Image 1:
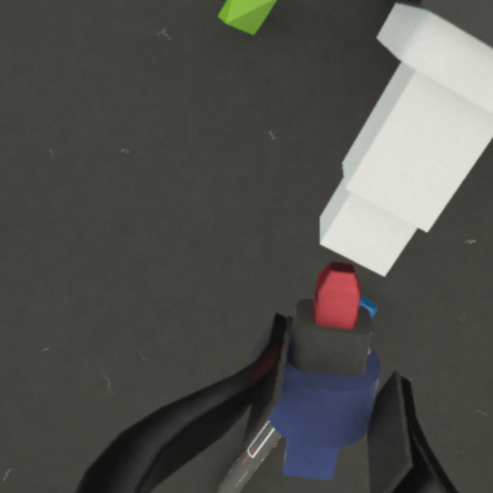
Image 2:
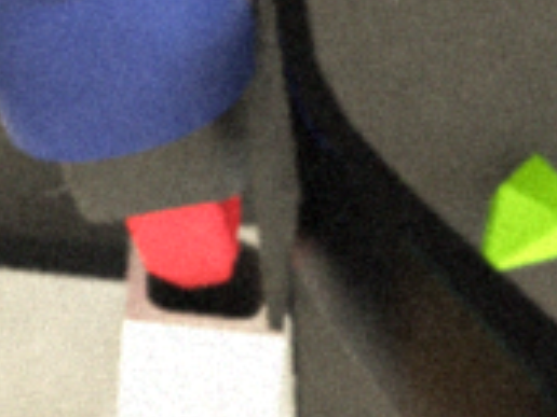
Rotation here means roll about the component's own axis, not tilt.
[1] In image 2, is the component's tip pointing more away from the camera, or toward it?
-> away
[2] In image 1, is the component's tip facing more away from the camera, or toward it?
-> toward
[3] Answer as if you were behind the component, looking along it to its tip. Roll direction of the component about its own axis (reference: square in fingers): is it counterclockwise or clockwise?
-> clockwise
